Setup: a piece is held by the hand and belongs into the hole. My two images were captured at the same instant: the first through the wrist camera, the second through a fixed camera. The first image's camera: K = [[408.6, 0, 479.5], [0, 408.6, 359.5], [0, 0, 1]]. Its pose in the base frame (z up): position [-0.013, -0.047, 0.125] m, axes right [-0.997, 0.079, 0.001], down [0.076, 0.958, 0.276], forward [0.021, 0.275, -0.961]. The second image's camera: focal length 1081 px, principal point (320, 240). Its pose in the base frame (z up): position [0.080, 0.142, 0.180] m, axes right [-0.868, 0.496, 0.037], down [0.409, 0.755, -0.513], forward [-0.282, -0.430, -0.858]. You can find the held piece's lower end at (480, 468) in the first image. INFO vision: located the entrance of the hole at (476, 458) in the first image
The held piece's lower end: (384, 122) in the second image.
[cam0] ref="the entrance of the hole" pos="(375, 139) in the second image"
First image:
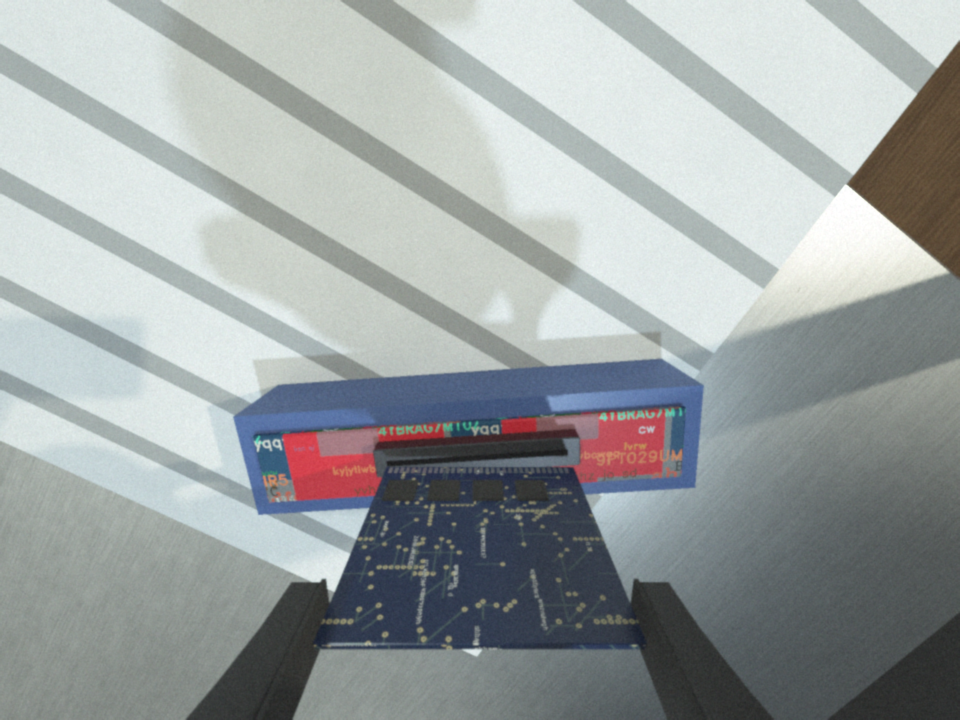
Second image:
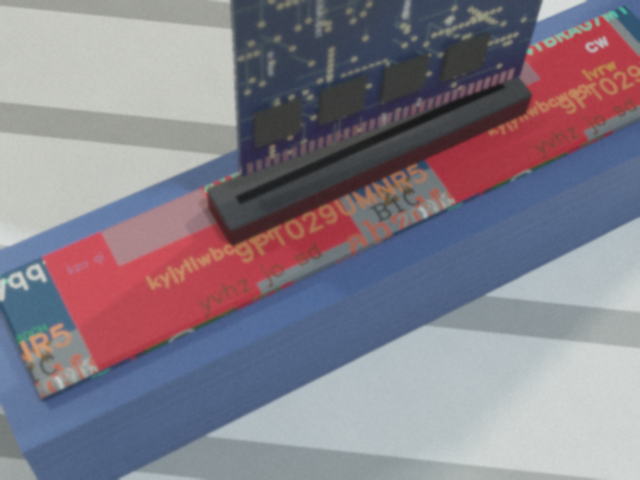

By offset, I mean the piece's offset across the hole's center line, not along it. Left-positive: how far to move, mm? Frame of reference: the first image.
1 mm
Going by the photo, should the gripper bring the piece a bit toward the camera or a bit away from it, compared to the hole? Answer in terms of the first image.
A bit toward the camera, 1 mm.
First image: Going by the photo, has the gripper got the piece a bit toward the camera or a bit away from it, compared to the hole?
A bit away from the camera, 1 mm.
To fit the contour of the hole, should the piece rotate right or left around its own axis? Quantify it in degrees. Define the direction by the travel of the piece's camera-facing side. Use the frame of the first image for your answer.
left, 4°
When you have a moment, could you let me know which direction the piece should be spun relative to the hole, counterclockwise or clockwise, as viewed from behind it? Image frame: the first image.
Counterclockwise
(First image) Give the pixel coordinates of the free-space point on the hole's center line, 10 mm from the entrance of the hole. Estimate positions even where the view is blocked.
(476, 472)
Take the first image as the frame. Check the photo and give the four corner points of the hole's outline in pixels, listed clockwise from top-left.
(387, 460), (566, 449), (566, 455), (388, 466)
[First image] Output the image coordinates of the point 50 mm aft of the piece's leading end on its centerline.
(480, 579)
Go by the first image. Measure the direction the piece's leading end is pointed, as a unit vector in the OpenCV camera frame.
[0.00, -0.28, 0.96]
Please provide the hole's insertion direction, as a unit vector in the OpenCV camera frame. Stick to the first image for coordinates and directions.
[0.00, -0.28, 0.96]
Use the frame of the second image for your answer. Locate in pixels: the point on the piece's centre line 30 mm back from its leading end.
(397, 27)
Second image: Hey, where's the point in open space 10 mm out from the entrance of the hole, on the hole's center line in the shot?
(379, 111)
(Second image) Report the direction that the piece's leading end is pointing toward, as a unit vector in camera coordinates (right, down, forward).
[-0.04, 0.51, 0.86]
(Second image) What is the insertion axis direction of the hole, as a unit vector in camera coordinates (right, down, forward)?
[-0.04, 0.51, 0.86]
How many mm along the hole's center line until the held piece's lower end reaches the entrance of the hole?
6 mm
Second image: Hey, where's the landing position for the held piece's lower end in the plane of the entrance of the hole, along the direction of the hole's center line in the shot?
(381, 140)
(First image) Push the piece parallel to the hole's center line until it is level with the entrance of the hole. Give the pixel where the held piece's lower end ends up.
(479, 459)
